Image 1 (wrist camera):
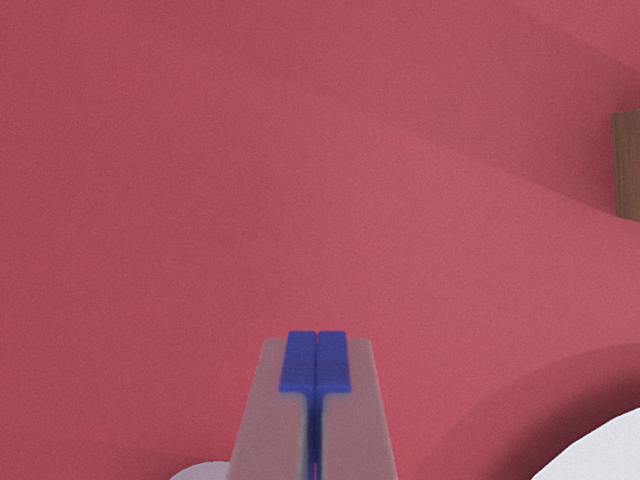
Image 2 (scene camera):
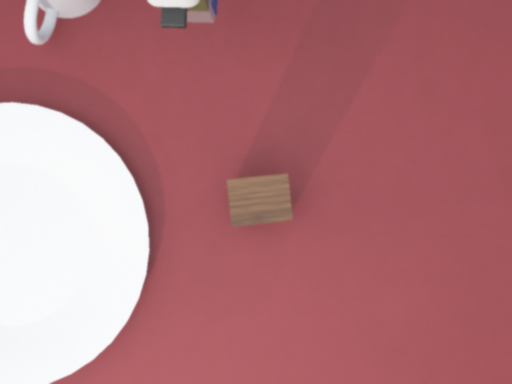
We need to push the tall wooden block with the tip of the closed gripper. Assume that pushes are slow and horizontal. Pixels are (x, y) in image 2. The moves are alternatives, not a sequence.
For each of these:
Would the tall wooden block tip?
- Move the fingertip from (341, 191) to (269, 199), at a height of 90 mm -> Yes.
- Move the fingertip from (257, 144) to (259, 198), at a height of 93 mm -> Yes.
